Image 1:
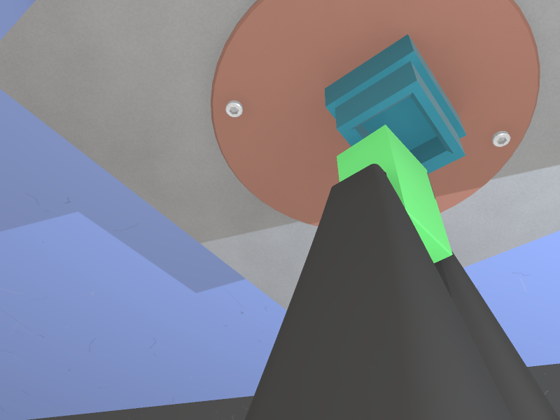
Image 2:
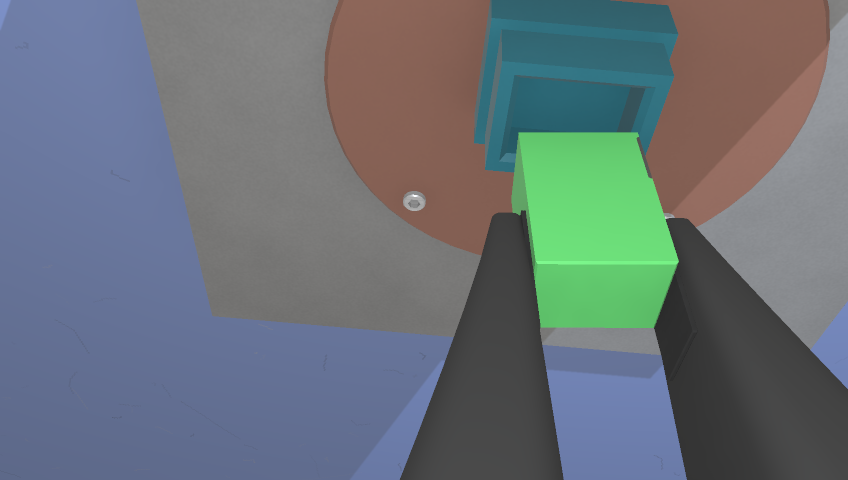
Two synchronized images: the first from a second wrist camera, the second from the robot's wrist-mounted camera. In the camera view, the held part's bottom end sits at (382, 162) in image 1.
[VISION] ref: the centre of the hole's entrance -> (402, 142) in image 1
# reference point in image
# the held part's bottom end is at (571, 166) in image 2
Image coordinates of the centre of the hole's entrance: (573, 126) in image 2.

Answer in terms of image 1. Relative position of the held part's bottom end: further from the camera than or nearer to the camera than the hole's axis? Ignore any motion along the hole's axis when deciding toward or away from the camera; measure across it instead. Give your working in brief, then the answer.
Image 1: leading end at (382, 162), hole at (402, 142)
Image 2: leading end at (571, 166), hole at (573, 126)
Let g be the gap along the axis, d the offset away from image 1's camera, and s the offset to the right in image 1
s ≈ -6.4 mm
In image 1 it looks 4.1 mm out along the axis: 0.6 g + 0.8 d + 0.03 s = 4.1
In image 2 it looks -1.3 mm across the axis (right is positive): 0.78 d + 0.62 s = -1.3
Solving: g = 2.6 mm, d = 3.4 mm
Final answer: Further
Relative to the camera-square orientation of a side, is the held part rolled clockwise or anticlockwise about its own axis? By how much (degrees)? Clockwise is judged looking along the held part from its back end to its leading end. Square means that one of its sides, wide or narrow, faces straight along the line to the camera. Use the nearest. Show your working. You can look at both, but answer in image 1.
Across its leading end, its midline runs from (358, 176) to (406, 147)
Square to the camera, that would run from (353, 168) to (410, 155)
So it's rolled about 25° anticlockwise
Final answer: Anticlockwise, 25 degrees
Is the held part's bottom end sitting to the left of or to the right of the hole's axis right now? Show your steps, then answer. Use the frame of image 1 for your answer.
Leading end at (382, 162), hole at (402, 142)
Gap along the axis ≈ 2.5 mm
Pushed straight in, it lands at (381, 156)
Its miss has a component of 23.5 px to the left
Scale that way ≈ 3.66 px/mm
Offset = 23.5 / 3.66 = 6.4 mm
Final answer: Left
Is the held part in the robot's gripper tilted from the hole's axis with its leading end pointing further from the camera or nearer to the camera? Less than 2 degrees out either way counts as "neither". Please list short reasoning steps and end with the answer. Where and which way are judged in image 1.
If it were straight, the held part would be seen about 39° from end-on
It's seen about 42° from end-on
Its back end leans 42 - 39 = 3° further from the camera, so its leading end points nearer to the camera
Final answer: Nearer
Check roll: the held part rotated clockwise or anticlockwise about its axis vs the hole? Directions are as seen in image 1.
Anticlockwise
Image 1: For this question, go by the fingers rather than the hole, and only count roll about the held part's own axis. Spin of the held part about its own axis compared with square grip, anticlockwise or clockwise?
Anticlockwise
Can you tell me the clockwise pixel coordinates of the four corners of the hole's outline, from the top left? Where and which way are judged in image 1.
(355, 130), (410, 98), (447, 153), (394, 180)
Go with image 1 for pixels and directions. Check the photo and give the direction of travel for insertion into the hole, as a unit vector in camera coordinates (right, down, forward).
[0.04, -0.69, 0.72]
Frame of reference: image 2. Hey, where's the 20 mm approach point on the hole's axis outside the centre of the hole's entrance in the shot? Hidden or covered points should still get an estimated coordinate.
(583, 201)
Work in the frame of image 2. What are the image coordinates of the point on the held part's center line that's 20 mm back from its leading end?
(587, 244)
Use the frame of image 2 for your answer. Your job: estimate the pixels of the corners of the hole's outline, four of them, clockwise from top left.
(520, 81), (646, 92), (621, 167), (506, 156)
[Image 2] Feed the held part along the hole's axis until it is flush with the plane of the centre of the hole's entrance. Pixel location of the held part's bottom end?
(570, 157)
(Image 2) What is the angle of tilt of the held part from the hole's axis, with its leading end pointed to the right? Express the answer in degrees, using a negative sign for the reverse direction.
-3
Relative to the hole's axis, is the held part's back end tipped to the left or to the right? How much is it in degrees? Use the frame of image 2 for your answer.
Right, 3 degrees
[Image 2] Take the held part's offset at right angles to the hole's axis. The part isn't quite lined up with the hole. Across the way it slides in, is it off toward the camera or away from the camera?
away
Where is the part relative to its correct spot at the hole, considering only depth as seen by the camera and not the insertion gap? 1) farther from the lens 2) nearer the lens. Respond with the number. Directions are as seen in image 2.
1
